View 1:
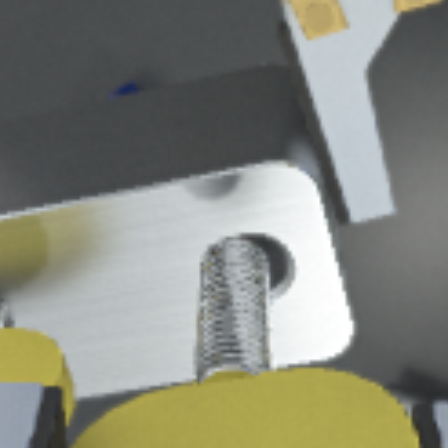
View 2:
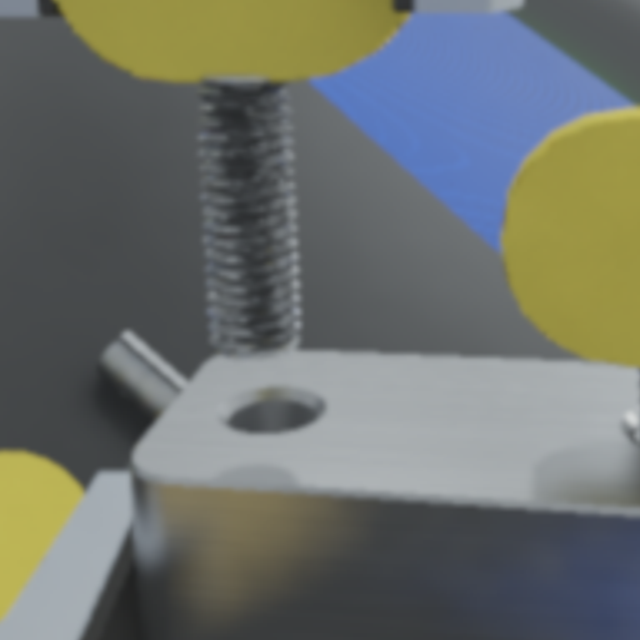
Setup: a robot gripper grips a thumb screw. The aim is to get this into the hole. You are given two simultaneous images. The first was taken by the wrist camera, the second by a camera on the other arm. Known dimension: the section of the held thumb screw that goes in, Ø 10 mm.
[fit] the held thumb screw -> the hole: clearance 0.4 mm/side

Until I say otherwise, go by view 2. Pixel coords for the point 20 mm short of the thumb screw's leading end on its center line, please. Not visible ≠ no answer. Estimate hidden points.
(246,165)
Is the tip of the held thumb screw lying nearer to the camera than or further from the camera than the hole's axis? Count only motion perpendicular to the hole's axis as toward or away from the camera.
Nearer
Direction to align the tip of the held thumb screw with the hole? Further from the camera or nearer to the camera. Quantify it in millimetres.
Further, 9 mm
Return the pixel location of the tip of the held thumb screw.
(255,343)
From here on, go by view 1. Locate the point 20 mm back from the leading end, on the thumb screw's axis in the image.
(234,349)
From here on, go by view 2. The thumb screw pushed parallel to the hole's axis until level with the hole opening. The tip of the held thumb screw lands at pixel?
(260,443)
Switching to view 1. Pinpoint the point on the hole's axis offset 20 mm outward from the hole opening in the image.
(256,348)
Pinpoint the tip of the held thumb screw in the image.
(234,264)
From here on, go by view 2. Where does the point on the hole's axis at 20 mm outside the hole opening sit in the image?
(264,248)
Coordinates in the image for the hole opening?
(272,409)
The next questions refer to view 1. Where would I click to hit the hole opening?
(253,269)
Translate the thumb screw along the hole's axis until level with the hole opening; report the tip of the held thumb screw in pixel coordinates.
(234,222)
